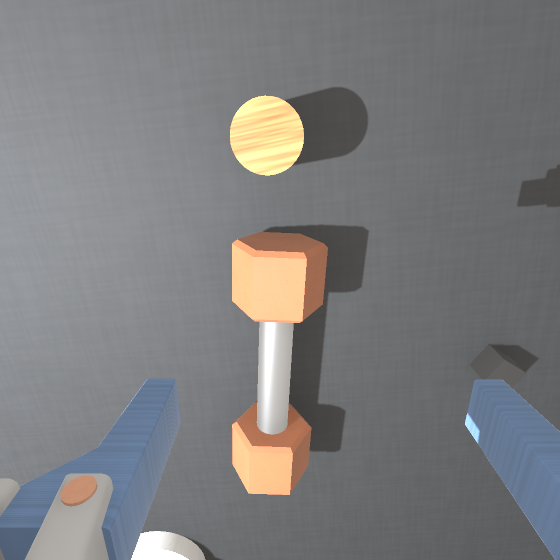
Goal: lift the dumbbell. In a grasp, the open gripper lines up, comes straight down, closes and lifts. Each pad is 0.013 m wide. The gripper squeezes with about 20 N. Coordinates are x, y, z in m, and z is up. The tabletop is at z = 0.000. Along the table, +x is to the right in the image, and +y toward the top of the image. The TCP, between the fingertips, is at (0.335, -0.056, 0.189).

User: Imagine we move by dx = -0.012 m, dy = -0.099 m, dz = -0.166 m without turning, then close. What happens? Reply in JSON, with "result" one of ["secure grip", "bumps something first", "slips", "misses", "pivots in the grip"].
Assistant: {"result": "secure grip"}
